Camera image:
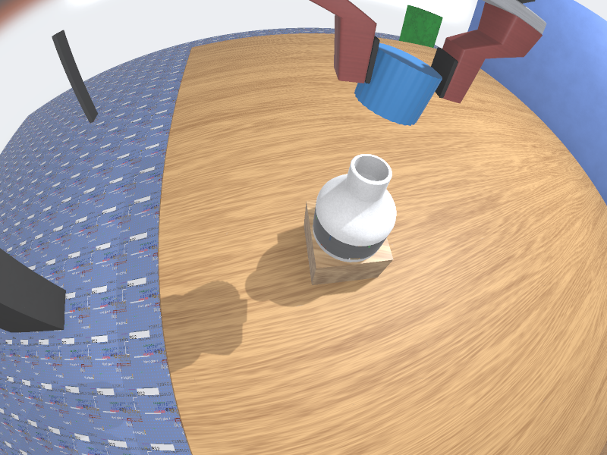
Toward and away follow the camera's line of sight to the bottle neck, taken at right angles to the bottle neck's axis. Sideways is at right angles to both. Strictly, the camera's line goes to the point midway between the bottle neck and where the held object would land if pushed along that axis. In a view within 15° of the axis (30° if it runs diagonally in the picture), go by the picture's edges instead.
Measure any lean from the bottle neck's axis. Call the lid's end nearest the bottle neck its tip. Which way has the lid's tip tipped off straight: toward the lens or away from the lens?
Toward the lens, by 5°.
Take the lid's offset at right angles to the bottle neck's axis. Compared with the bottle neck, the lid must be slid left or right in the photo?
Right
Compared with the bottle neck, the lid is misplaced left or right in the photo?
Left
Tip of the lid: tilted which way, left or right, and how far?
9° to the left
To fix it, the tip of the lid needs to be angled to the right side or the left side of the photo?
It needs to be angled to the right side.
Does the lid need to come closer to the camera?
No.
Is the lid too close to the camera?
Yes.
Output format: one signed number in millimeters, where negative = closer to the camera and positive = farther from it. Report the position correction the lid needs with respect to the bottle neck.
1.4
